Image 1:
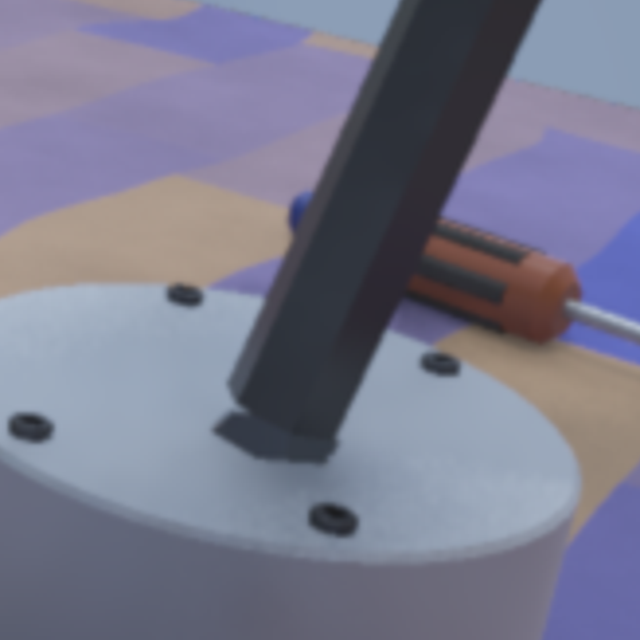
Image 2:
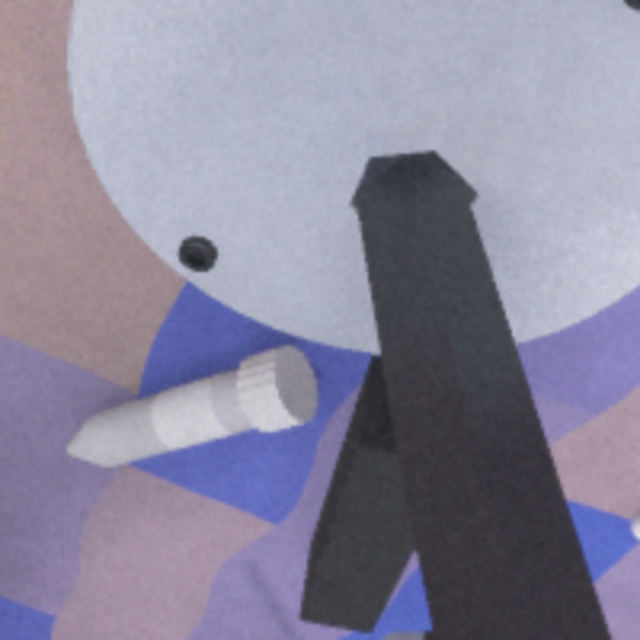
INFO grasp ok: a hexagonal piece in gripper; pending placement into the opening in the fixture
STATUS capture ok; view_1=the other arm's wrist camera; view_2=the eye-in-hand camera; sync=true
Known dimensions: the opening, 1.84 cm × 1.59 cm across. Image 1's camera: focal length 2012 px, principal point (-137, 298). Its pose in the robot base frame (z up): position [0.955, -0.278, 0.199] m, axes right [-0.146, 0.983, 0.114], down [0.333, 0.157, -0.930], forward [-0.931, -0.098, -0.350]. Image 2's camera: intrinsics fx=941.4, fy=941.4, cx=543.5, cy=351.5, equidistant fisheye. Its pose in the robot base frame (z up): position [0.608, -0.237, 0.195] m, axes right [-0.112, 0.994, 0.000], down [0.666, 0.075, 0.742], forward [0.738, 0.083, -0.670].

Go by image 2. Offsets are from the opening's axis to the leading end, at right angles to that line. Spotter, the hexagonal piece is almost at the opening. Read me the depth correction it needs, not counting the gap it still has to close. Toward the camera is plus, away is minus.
-1.1 mm
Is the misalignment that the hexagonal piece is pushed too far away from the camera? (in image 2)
No
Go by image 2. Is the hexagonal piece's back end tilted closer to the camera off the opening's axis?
yes
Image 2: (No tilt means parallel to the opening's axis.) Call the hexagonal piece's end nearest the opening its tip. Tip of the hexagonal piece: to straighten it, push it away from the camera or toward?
Toward
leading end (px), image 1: (279, 412)
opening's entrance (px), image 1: (275, 436)
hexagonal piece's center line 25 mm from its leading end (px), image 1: (355, 249)
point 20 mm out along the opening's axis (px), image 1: (303, 301)
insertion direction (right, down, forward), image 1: [-0.11, 0.93, 0.35]
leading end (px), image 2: (410, 207)
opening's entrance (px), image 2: (412, 200)
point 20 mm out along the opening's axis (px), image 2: (397, 298)
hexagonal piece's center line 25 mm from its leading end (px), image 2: (438, 325)
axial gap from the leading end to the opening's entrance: 3.1 mm
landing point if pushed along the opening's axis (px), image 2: (413, 194)
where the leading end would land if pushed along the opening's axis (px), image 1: (275, 433)
